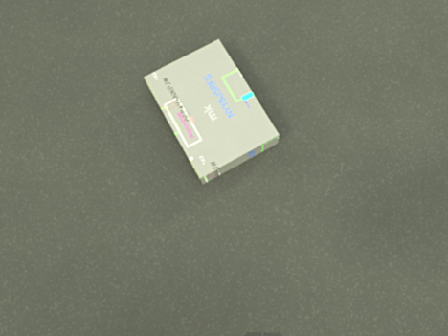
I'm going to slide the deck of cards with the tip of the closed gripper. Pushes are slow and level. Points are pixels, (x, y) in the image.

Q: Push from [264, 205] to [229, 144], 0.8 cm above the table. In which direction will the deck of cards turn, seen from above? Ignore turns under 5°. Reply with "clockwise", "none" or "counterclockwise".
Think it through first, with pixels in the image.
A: In the image, it goes mostly up.
The center of mass is at [211, 110].
The push's line passes through the center of mass.
Pushing up, through the center of mass, slides it with almost no turn.
Answer: none
